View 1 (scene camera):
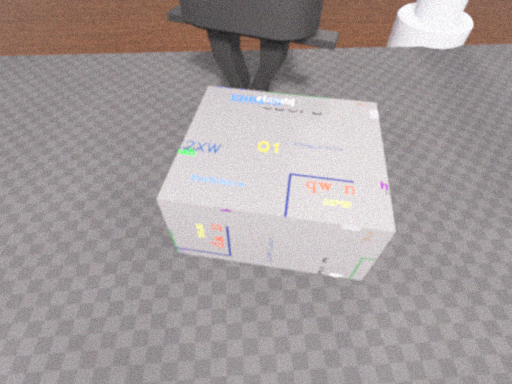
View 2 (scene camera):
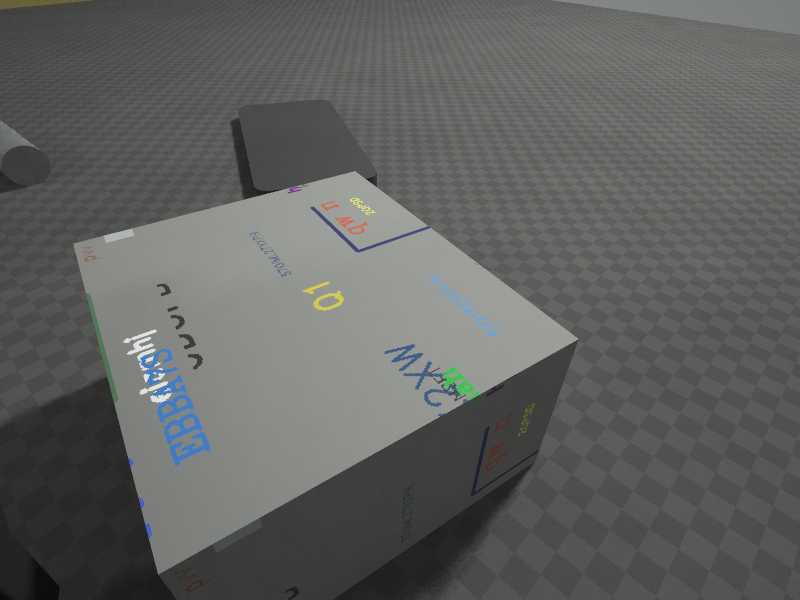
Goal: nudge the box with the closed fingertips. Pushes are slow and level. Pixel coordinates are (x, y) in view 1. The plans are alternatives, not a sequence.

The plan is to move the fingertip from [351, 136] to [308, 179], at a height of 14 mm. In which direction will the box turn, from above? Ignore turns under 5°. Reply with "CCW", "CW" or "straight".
CW

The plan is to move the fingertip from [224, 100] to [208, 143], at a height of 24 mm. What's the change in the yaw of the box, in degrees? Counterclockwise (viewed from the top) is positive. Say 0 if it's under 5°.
18

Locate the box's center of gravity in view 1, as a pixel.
[279, 175]

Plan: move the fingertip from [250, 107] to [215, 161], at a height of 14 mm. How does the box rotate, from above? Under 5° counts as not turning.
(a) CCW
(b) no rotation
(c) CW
a

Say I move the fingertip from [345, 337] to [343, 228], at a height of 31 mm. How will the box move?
It slides, and turns counterclockwise by about 10° (seen from above).

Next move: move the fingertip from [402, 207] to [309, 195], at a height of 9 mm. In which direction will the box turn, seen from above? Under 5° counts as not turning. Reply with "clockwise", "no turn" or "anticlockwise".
no turn
